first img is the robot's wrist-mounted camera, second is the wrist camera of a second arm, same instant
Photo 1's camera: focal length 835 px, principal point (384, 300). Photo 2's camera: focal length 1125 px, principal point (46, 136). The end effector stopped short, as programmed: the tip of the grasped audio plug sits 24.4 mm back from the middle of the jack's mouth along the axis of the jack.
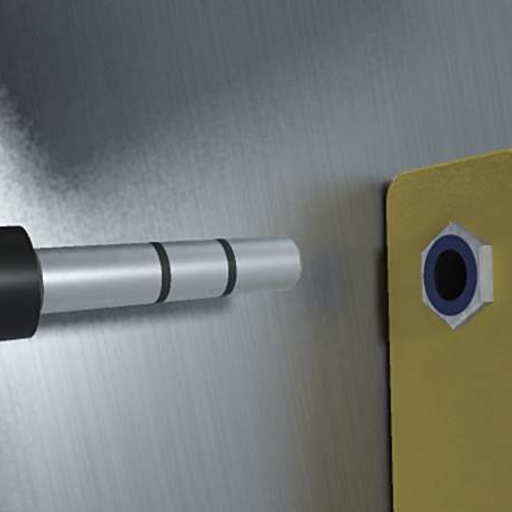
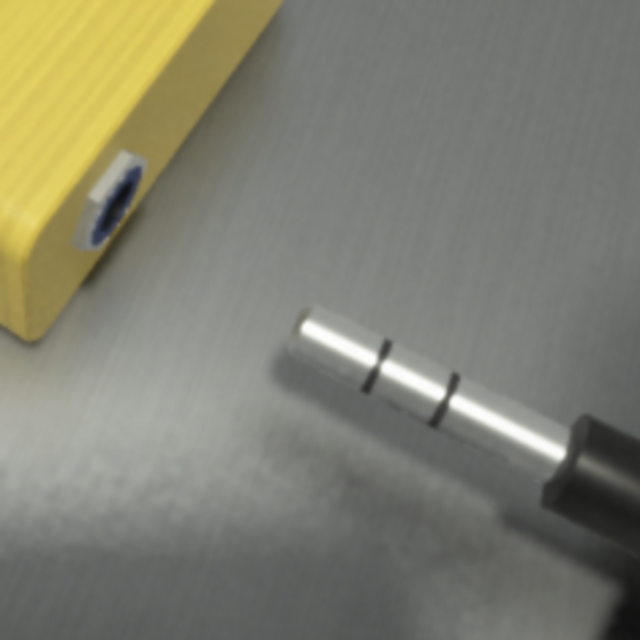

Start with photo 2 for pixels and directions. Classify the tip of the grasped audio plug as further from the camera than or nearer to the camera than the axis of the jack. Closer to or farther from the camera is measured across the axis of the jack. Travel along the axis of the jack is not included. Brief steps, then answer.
Photo 2: tip at (294, 325), jack at (116, 206)
Photo 1: tip at (292, 262), jack at (449, 275)
Let g be the gap along the axis, d the offset away from photo 2's camera, and s the offset downward in photo 2
s ≈ 1.4 mm
In photo 2 it looks 23.6 mm out along the axis: 0.98 g + 0.22 d = 23.6
In photo 1 it looks -1.6 mm across the axis (down is positive): 0.44 d - 0.9 s = -1.6
Solving: g = 24.3 mm, d = -0.8 mm
Answer: Nearer
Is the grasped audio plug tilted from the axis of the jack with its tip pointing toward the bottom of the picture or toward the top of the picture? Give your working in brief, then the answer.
Tip at (294, 325)
30 mm back along its center line: (564, 460)
If it were straight, that would be at (555, 480)
The difference has a component of 21.6 px toward the top of the picture
At about 9.73 px/mm, that's 21.6 / 9.73 = 2.2 mm
Its tail end leans asin(2.2 / 30) = 4° that way, so its tip points toward the bottom of the picture
Answer: Down
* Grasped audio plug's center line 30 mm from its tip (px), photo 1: (23, 282)
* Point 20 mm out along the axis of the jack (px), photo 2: (266, 294)
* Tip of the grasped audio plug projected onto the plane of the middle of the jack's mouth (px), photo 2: (109, 215)
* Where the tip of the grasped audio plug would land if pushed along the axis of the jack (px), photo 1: (449, 263)
